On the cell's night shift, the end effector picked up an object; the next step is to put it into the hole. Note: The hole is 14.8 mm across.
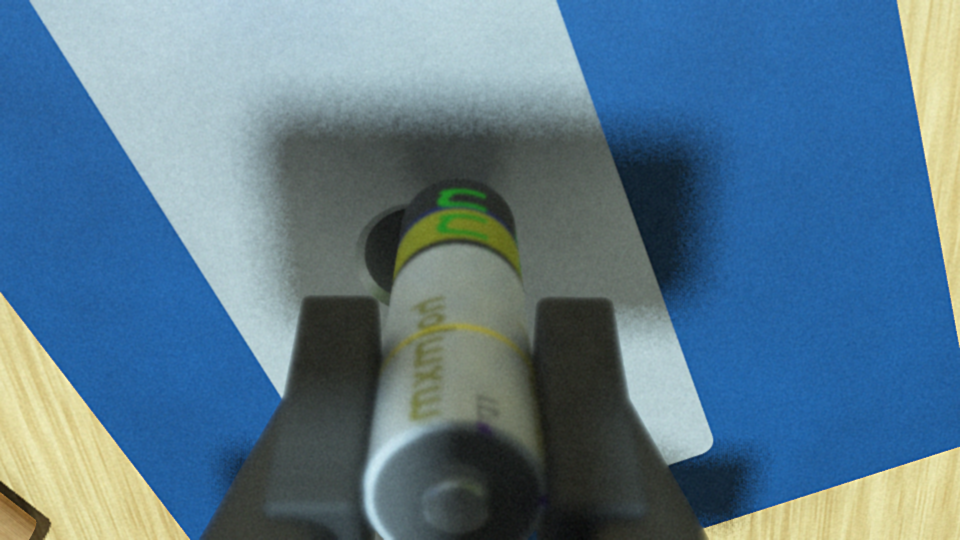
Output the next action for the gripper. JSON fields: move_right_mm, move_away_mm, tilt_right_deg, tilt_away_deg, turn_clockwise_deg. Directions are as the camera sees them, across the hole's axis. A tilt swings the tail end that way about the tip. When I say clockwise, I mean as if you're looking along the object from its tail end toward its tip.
{"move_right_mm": -5.5, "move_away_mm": 9.2, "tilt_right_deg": 1, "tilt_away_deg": 2, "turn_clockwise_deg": 0}

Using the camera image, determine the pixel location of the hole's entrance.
(416, 259)

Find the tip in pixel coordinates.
(458, 230)

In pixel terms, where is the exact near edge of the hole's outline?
(416, 211)

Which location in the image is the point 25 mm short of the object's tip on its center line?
(457, 332)

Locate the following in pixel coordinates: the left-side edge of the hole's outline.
(363, 259)

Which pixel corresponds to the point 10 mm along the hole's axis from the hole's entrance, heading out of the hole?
(415, 295)

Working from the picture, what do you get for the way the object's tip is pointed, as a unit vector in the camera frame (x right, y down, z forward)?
[-0.02, -0.45, 0.89]

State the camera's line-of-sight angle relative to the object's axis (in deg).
24

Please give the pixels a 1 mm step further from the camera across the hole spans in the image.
6.4

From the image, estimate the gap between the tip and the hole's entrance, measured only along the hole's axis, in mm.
9.7

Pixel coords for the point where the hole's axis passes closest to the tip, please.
(415, 294)

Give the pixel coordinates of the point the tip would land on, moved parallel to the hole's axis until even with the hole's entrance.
(457, 199)
